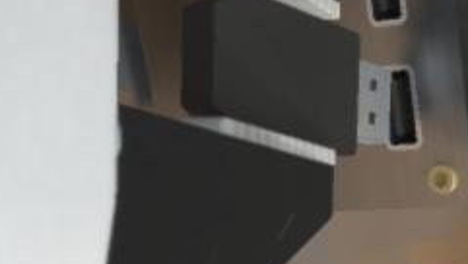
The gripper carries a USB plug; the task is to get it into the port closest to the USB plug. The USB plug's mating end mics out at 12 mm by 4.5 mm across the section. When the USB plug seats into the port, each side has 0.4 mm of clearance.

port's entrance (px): [399, 108]
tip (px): [379, 107]
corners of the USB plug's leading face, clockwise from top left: [368, 71], [392, 70], [389, 143], [366, 144]
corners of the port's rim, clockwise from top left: [380, 72], [408, 69], [417, 143], [390, 145]
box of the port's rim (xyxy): [380, 69, 417, 145]
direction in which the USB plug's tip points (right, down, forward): [0.51, -0.04, 0.86]
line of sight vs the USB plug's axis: 32°
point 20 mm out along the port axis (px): [349, 130]
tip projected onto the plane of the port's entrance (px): [398, 99]
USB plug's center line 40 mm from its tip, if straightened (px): [255, 159]

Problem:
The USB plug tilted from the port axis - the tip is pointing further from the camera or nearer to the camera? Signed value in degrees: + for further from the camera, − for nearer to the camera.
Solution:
0

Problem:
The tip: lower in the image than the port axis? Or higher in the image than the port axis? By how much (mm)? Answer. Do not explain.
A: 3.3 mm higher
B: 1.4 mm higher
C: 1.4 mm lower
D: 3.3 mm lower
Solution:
B

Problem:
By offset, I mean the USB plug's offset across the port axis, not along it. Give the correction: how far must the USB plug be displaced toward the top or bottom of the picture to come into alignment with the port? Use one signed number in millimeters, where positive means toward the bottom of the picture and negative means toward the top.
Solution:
+1.4 mm

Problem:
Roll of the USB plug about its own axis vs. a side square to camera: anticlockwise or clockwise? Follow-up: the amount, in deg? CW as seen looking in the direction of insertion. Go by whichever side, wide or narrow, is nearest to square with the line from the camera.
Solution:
anticlockwise, 16°

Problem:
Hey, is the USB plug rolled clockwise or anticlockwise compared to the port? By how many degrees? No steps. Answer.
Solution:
clockwise, 1°

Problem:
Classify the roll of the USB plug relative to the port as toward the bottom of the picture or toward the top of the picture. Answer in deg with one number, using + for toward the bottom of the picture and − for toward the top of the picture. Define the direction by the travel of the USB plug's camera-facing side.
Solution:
+1

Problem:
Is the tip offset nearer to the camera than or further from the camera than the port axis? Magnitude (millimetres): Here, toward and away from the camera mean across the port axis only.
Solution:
nearer, 0.5 mm
